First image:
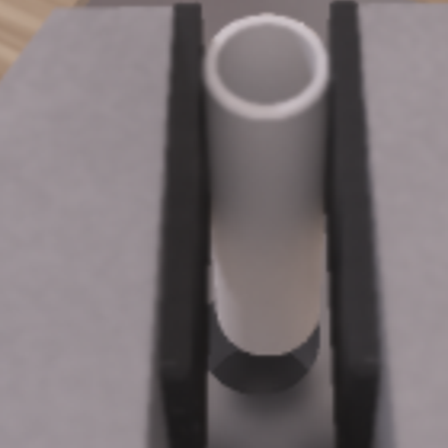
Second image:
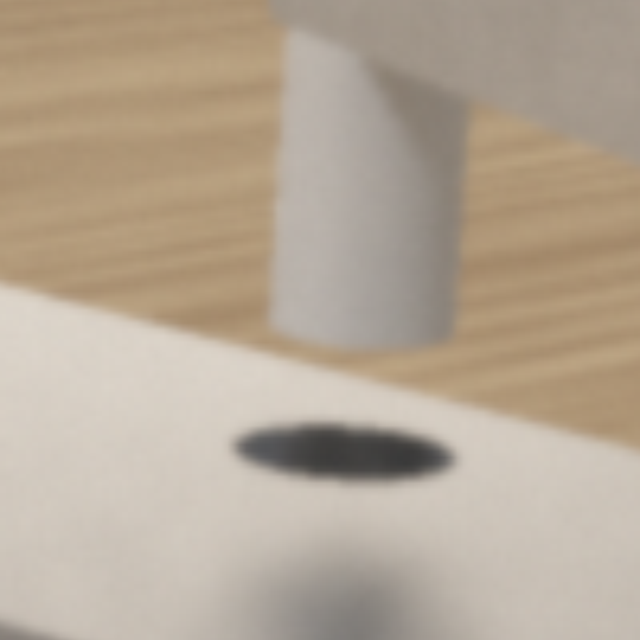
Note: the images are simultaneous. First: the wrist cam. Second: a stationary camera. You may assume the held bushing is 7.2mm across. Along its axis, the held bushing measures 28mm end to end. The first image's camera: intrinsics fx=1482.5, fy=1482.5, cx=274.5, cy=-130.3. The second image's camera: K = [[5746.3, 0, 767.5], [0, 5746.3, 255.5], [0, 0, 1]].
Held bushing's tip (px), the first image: [268, 307]
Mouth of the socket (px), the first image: [259, 336]
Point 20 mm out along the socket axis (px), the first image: [256, 187]
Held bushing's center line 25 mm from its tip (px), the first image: [266, 98]
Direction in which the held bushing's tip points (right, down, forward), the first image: [0.00, 0.69, 0.72]
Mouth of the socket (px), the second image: [345, 452]
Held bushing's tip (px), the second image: [362, 327]
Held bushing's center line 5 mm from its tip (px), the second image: [370, 200]
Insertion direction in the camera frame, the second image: [-0.08, 0.97, 0.22]
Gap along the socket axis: 4.9 mm
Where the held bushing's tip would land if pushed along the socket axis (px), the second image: [354, 449]
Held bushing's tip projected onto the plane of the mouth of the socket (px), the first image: [268, 339]
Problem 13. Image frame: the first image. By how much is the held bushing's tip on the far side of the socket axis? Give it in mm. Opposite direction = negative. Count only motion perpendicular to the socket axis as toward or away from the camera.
-0.2
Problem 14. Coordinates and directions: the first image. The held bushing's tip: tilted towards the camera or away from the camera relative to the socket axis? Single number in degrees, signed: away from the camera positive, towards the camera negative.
0
